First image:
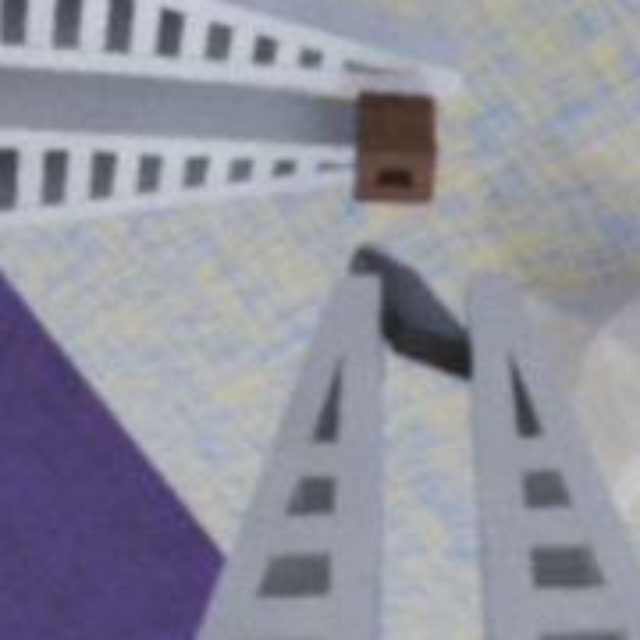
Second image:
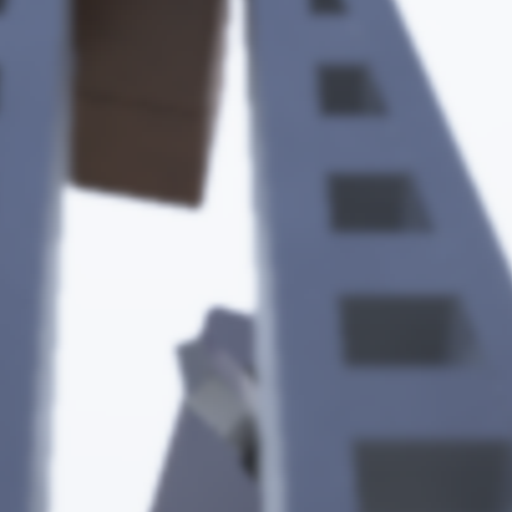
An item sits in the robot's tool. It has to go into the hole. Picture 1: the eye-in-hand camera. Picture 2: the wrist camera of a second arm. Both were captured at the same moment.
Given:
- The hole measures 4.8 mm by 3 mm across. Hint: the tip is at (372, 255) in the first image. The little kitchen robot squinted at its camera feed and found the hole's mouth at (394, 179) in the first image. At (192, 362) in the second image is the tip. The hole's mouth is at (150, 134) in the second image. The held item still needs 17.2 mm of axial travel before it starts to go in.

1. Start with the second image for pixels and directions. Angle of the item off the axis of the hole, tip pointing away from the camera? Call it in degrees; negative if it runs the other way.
-4

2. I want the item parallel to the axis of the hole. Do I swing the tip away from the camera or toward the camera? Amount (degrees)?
4° away

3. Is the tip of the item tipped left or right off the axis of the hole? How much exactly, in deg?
35° left

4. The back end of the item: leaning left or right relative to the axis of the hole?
right

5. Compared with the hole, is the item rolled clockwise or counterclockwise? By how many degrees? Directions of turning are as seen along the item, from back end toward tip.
22° clockwise

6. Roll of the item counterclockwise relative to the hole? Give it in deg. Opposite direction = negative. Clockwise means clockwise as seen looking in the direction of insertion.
-22

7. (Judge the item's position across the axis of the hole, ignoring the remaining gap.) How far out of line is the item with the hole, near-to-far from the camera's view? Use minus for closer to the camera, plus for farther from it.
-3 mm

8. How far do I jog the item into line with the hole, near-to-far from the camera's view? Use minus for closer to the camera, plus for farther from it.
+3 mm
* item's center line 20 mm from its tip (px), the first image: (401, 299)
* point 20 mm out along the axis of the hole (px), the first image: (393, 299)
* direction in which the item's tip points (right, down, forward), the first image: [-0.19, -0.08, 0.98]
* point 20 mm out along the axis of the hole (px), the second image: (141, 343)
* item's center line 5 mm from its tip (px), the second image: (233, 401)
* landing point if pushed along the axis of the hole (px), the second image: (204, 179)
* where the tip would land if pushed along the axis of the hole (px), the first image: (374, 154)

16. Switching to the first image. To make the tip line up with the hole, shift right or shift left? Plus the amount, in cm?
0.2 cm right

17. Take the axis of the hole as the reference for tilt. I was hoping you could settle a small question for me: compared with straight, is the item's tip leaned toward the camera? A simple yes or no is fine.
No

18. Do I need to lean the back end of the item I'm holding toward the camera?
No.
